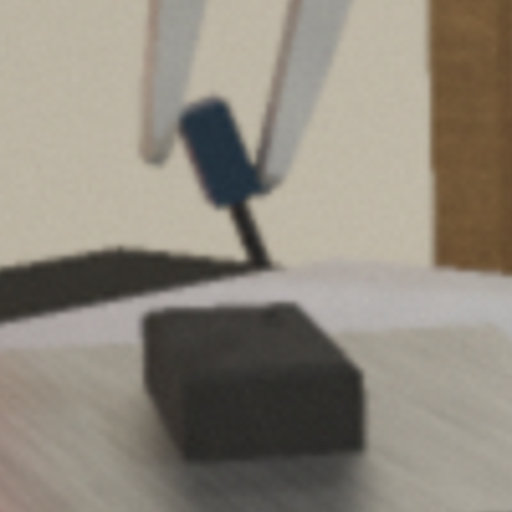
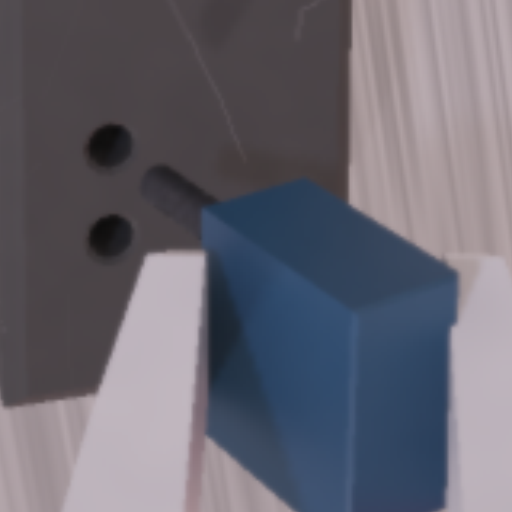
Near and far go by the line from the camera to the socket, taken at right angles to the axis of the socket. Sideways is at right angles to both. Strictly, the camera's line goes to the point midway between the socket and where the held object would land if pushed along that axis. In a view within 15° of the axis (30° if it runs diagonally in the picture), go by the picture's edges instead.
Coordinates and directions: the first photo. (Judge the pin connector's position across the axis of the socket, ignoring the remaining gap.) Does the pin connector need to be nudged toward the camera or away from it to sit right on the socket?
Away from it

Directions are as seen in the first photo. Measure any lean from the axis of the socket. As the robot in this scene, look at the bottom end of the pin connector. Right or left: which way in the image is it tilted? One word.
right

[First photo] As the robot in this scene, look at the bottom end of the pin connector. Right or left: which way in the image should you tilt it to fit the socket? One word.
left

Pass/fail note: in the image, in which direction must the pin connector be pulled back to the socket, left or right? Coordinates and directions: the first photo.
Right
